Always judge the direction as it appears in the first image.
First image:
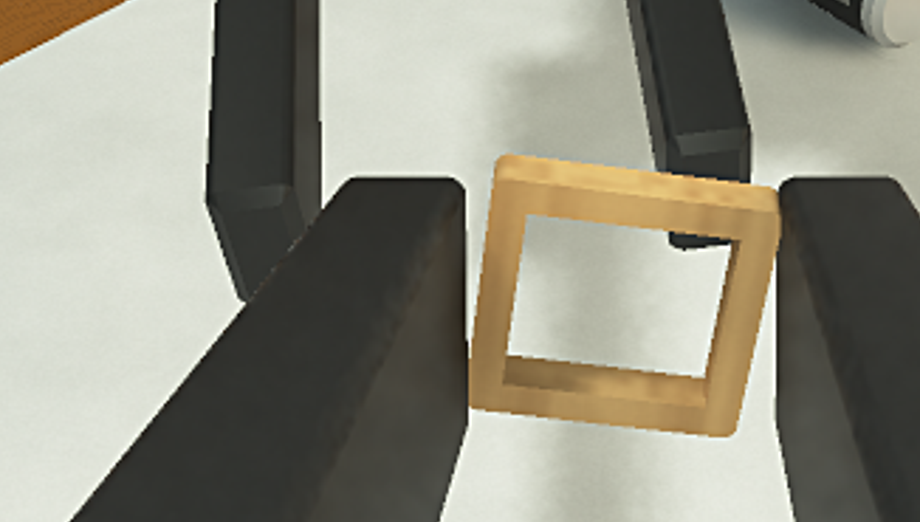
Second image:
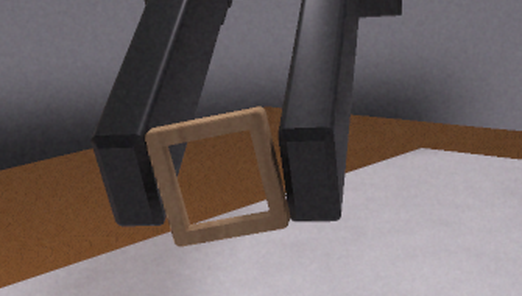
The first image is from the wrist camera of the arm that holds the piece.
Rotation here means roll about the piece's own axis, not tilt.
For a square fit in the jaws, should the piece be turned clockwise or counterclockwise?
counterclockwise
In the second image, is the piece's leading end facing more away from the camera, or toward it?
toward
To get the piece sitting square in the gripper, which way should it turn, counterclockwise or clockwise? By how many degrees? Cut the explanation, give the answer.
counterclockwise, 9°
